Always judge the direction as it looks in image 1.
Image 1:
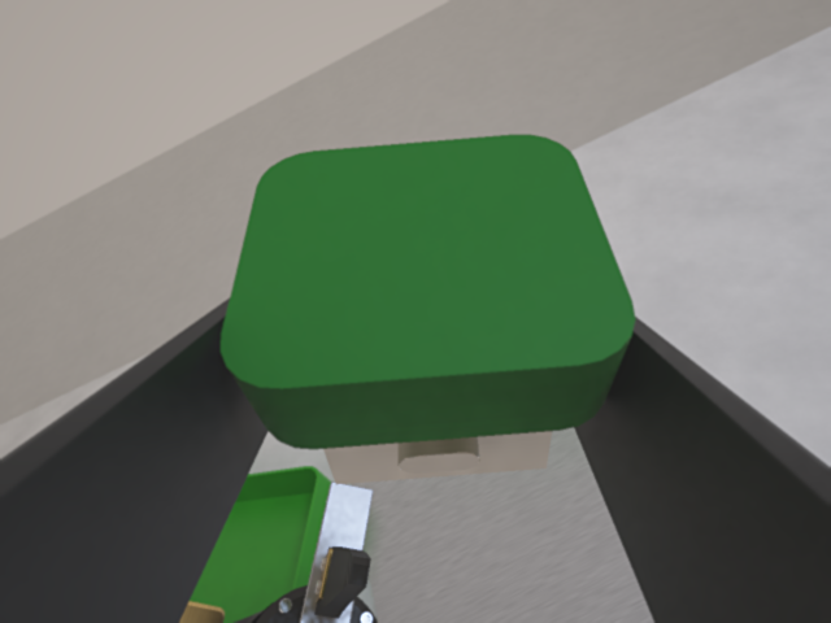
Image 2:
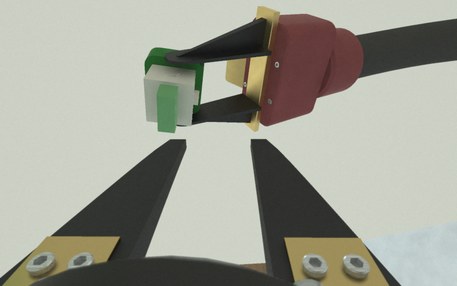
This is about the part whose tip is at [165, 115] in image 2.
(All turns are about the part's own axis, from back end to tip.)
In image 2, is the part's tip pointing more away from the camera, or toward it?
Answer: Toward

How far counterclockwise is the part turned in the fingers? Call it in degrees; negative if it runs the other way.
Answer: 4
